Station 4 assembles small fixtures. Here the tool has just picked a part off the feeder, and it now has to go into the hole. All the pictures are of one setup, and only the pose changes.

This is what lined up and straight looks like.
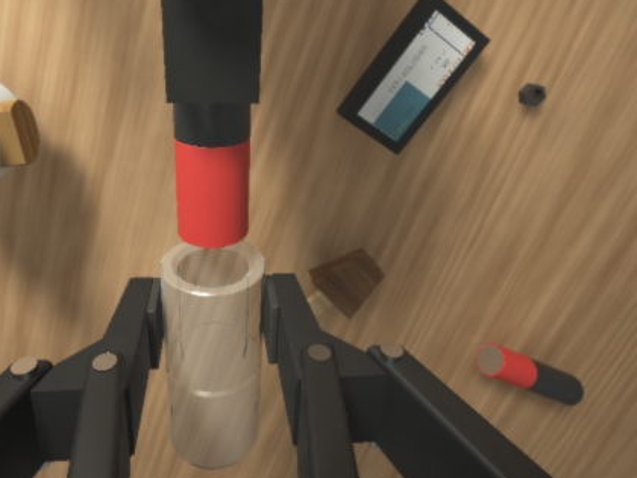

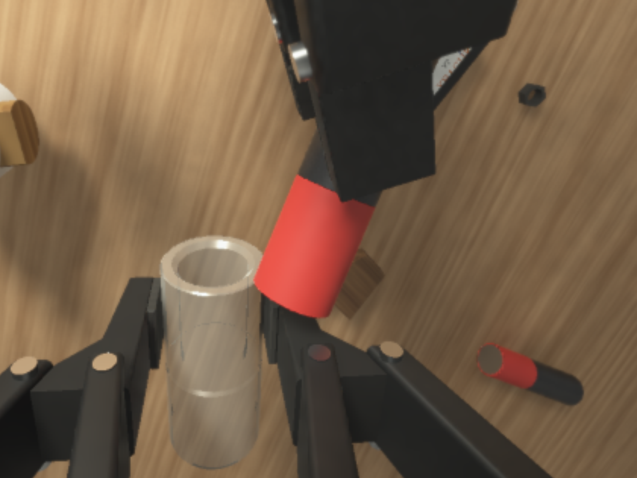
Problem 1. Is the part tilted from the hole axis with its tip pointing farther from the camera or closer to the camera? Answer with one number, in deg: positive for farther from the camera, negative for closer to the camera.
-17
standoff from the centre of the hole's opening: 4 mm

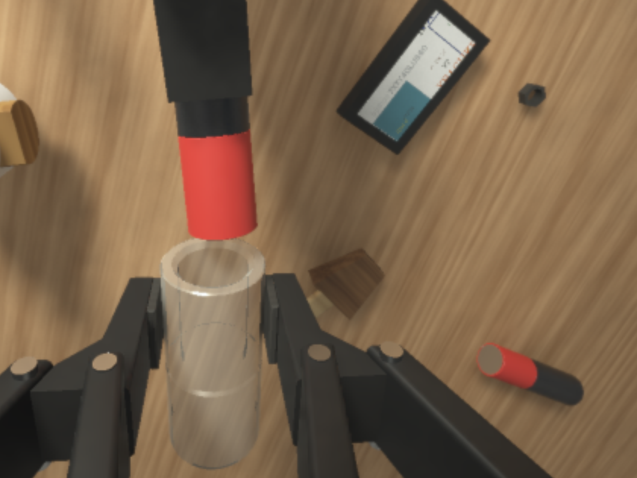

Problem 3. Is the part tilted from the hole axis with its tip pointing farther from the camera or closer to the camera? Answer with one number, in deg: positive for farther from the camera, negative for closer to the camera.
-9
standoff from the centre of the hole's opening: 9 mm

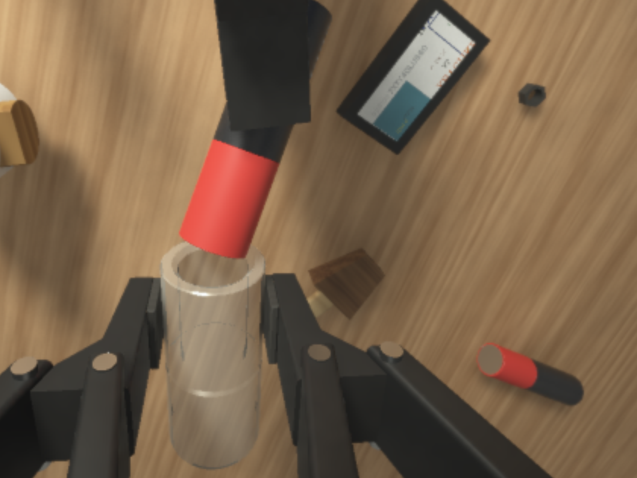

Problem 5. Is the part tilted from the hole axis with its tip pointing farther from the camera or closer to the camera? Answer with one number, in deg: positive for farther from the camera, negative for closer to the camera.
-18
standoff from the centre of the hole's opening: 6 mm

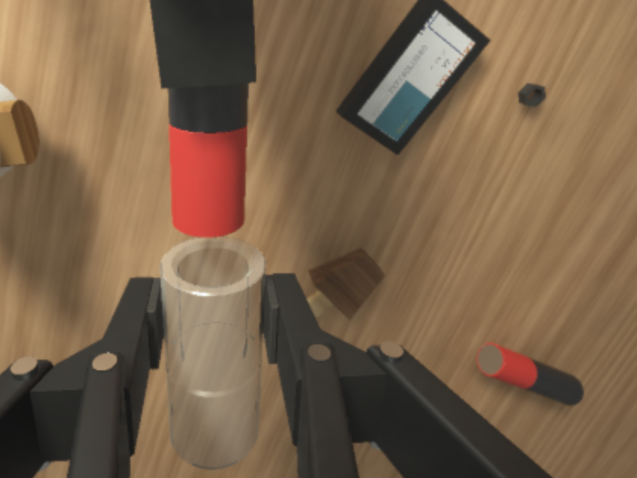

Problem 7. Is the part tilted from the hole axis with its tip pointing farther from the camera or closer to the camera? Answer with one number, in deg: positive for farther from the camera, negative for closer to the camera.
0
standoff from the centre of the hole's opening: 13 mm

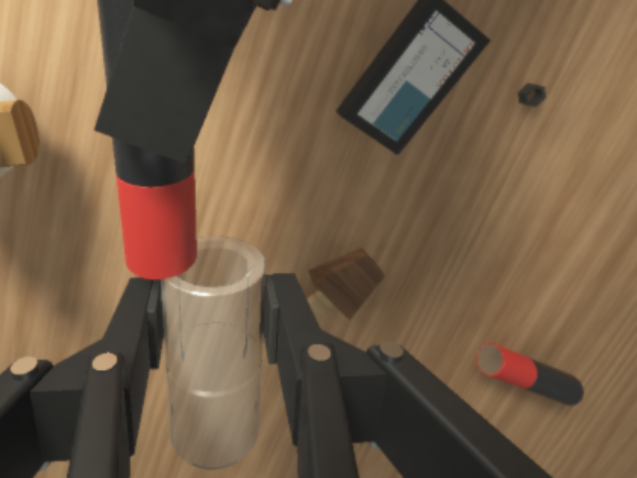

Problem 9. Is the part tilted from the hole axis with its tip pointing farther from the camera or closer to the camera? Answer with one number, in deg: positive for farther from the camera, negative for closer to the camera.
5
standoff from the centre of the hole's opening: 2 mm

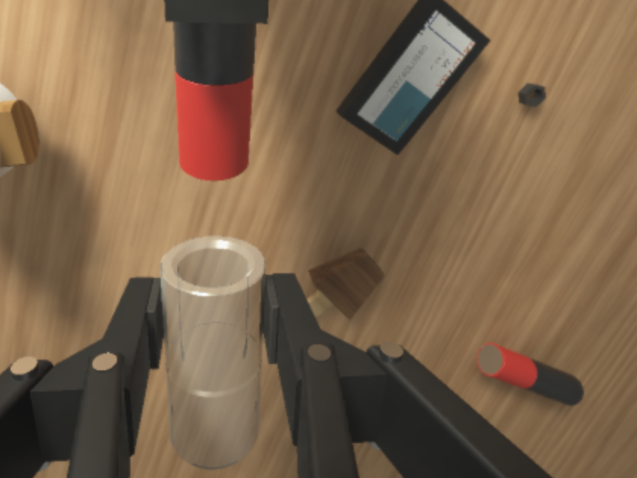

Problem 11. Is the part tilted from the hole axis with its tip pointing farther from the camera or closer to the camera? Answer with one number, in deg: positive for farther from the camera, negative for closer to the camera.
13
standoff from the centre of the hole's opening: 25 mm

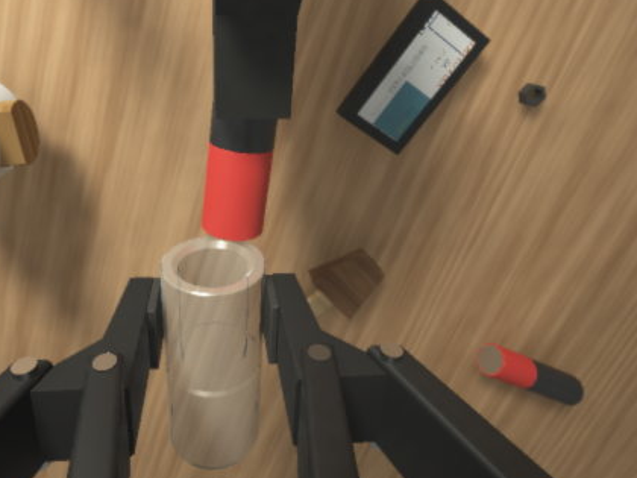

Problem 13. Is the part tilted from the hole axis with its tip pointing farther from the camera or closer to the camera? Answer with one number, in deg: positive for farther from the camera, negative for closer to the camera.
-3
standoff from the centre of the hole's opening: 2 mm
